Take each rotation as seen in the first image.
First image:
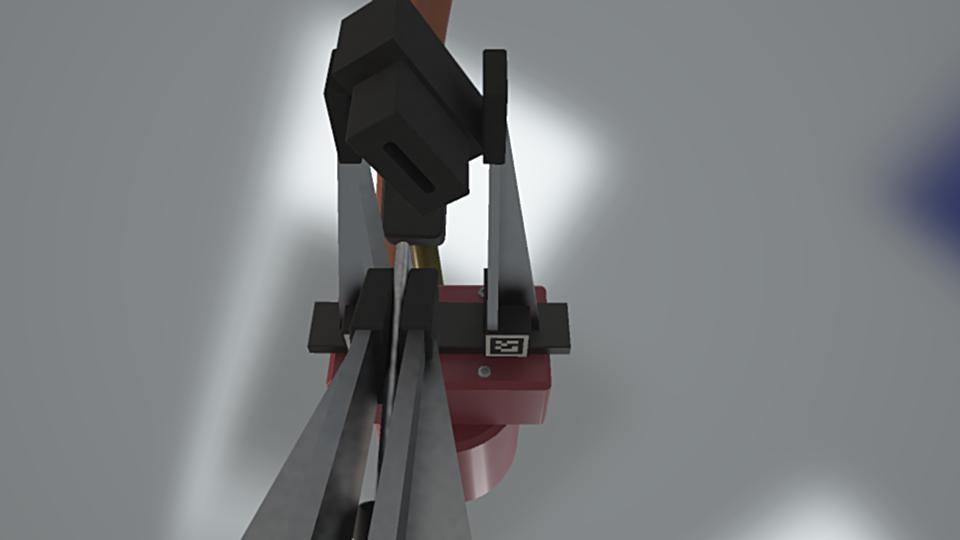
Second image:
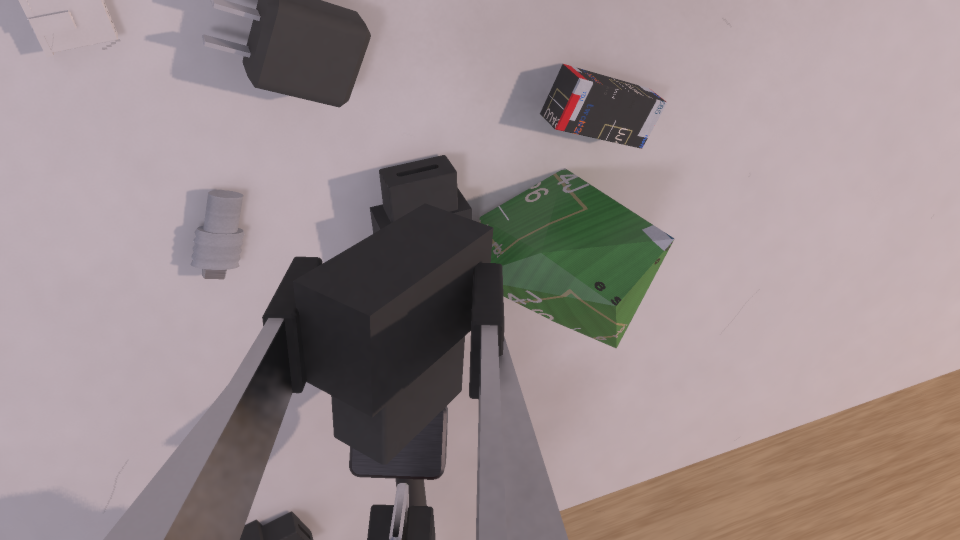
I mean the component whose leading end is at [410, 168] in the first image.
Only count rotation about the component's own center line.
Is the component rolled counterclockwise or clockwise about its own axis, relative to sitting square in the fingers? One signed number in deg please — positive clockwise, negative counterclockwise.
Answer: -32
